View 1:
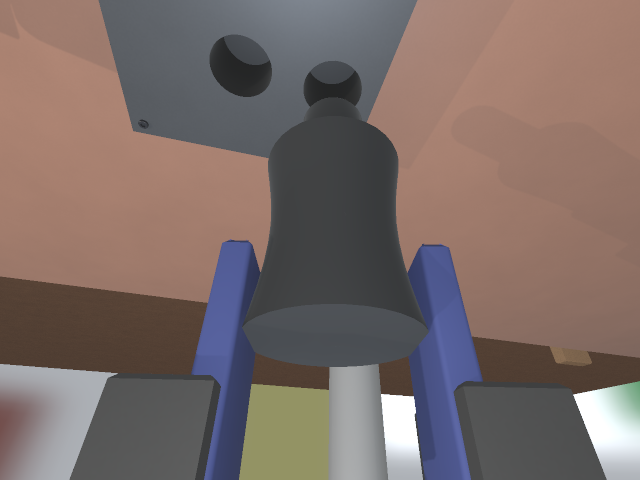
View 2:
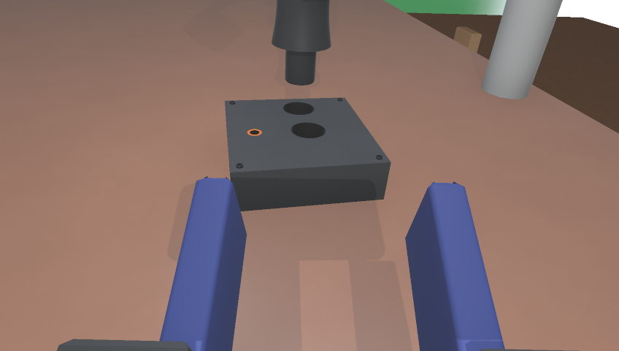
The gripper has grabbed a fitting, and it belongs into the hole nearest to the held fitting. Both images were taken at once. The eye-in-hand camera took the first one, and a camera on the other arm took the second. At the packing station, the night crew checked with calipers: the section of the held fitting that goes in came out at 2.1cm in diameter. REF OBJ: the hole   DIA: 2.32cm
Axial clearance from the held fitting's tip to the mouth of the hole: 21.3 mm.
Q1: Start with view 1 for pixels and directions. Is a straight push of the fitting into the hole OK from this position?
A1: Yes. It's lined up and straight, so push it straight in.
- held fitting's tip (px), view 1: [332, 123]
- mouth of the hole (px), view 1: [332, 90]
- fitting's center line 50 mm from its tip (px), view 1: [333, 236]
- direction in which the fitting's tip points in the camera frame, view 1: [0.02, -0.81, 0.58]
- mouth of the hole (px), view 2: [298, 108]
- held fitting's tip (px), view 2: [299, 80]
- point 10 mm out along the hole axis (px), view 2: [299, 95]
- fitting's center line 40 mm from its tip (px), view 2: [302, 21]
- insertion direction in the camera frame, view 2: [-0.06, 0.83, 0.55]
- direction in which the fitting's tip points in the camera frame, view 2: [-0.06, 0.83, 0.55]
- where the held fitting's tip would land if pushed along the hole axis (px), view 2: [298, 108]
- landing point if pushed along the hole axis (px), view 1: [332, 90]
